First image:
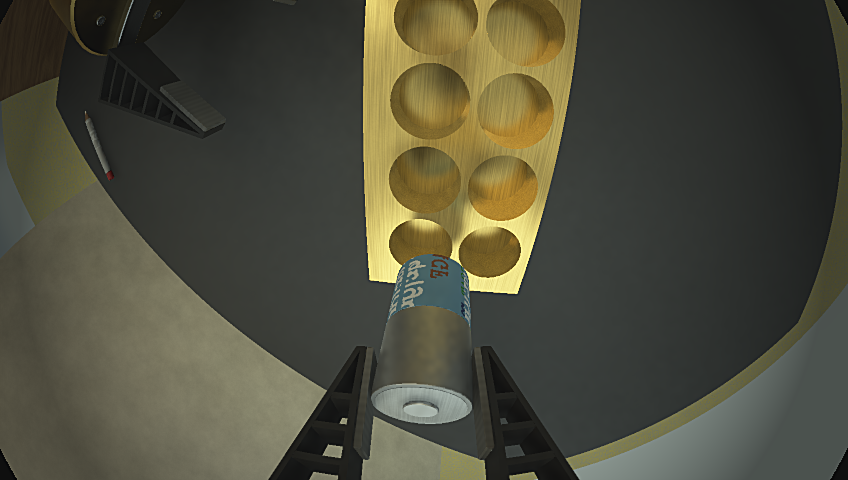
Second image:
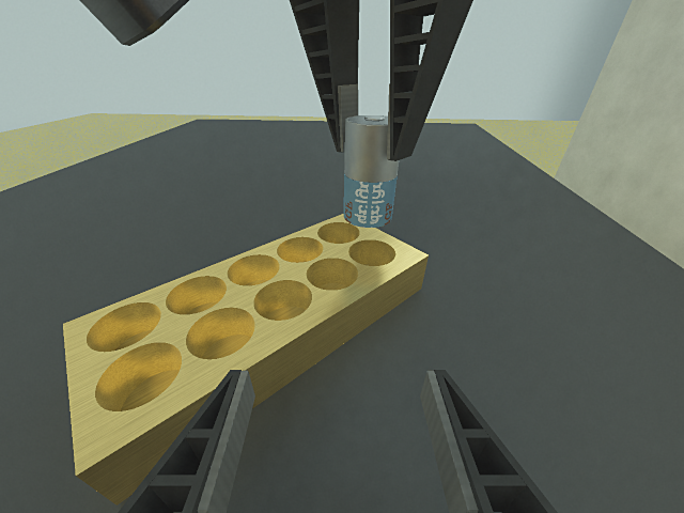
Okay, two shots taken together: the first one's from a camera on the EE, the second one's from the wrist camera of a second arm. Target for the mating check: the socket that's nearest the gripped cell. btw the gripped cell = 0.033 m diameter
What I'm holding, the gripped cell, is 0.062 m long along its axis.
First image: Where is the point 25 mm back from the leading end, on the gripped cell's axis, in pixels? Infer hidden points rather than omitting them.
(429, 324)
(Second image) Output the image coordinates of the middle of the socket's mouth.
(372, 252)
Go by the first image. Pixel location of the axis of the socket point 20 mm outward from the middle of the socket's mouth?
(416, 271)
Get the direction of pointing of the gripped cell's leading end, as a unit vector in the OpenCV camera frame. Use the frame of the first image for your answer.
[0.08, -0.55, 0.83]
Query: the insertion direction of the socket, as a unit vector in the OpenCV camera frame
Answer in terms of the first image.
[0.09, -0.54, 0.84]
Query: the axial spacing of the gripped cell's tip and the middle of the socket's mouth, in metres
0.025
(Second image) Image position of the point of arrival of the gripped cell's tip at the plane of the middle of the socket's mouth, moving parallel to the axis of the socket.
(365, 246)
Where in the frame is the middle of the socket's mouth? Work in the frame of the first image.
(420, 247)
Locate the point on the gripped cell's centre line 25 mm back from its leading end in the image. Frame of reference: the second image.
(370, 181)
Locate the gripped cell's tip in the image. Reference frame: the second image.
(367, 216)
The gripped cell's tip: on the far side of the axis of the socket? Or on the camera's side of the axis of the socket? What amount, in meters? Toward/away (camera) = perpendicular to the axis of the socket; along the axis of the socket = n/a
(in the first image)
0.001 m to the far side
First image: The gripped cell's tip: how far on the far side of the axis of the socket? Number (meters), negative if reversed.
0.001
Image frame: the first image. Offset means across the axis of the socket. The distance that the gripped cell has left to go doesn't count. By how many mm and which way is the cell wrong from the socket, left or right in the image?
8 mm right
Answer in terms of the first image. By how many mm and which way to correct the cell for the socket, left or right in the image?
8 mm left
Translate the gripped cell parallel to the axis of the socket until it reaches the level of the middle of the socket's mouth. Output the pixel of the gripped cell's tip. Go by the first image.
(435, 251)
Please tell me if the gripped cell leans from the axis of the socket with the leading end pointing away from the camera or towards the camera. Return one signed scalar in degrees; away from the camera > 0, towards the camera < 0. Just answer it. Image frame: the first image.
-1
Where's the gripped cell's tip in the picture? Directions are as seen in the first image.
(432, 282)
